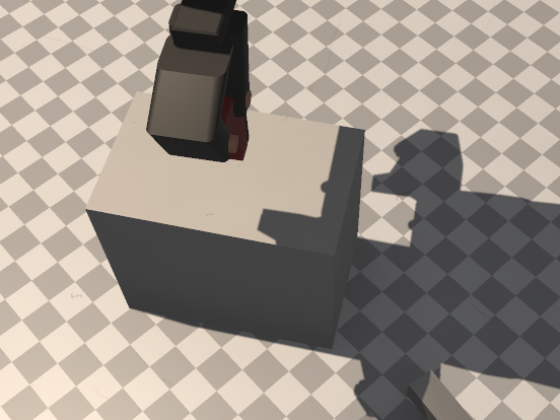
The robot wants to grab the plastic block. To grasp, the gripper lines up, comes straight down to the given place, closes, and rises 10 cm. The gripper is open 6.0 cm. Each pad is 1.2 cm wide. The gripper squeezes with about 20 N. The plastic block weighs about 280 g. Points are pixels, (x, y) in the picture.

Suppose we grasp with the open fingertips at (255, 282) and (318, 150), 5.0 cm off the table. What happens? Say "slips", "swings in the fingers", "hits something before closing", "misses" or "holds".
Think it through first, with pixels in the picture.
Way in: clear.
The fingers overlap it by 2.2 cm from their tips.
Width at the pads: 5.3 cm
Once gripped, the pads press on it about 10° from head-on.
Weight: about 280 g
Center of mass: (238, 225), 2.0 cm horizontally from the middle of where it's gripped
The pads can hold that.
Answer: holds
